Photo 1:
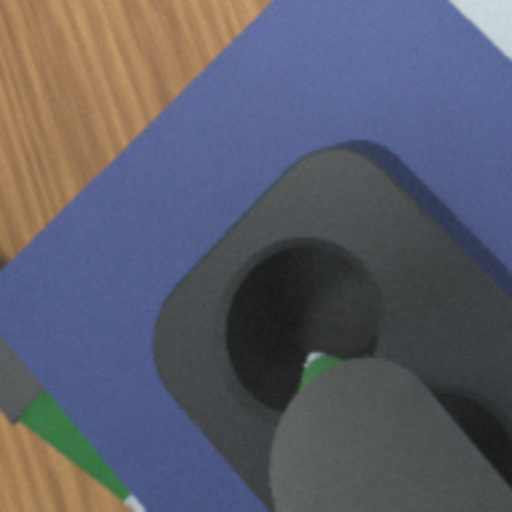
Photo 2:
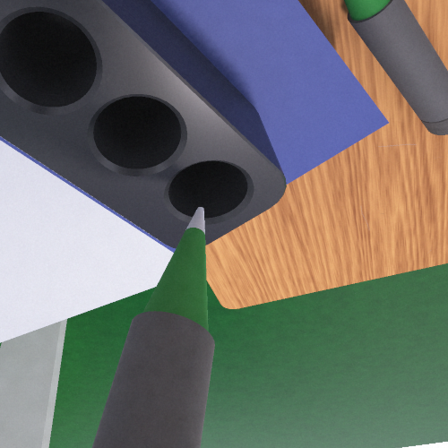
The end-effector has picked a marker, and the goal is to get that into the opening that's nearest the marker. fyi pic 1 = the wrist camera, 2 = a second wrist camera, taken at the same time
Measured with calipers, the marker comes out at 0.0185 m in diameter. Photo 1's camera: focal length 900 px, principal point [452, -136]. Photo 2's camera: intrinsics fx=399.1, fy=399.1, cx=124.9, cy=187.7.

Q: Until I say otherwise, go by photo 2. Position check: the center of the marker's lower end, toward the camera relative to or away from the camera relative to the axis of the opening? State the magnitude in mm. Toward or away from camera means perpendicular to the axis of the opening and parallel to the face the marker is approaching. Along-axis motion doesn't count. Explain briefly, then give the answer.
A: Photo 2: leading end at [200, 209], opening at [208, 194]
Photo 1: leading end at [314, 359], opening at [300, 330]
Let g be the gap along the axis, d the offset away from photo 2's camera, and s the offset to the right in photo 2
s ≈ -2.9 mm
In photo 2 it looks 3.6 mm out along the axis: 0.7 g + 0.71 d + 0.01 s = 3.6
In photo 1 it looks 1.7 mm out along the axis: 0.26 g - 0.61 d + 0.75 s = 1.7
Solving: g = 8.1 mm, d = -2.9 mm
Answer: Toward, 2.9 mm
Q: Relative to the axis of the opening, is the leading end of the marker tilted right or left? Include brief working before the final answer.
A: Leading end at [200, 209]
50 mm back along its center line: [161, 382]
If it were straight, that would be at [230, 392]
The difference has a component of 66.5 px left
At about 5.09 px/mm, that's 66.5 / 5.09 = 13.1 mm
Its rear end leans asin(13.1 / 50) = 15° that way, so its leading end points right
Answer: Right
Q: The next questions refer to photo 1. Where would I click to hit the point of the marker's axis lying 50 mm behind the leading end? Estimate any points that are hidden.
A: [377, 493]
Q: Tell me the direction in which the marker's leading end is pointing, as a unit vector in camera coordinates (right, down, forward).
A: [-0.26, 0.26, 0.93]
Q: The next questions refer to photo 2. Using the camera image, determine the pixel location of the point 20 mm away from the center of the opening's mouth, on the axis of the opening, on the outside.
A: [218, 246]
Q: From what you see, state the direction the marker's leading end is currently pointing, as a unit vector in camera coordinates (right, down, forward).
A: [0.29, -0.65, 0.70]
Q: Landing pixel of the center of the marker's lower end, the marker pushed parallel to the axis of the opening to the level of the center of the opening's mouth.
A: [197, 189]
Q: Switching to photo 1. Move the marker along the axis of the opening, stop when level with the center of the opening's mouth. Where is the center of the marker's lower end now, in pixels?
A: [322, 345]
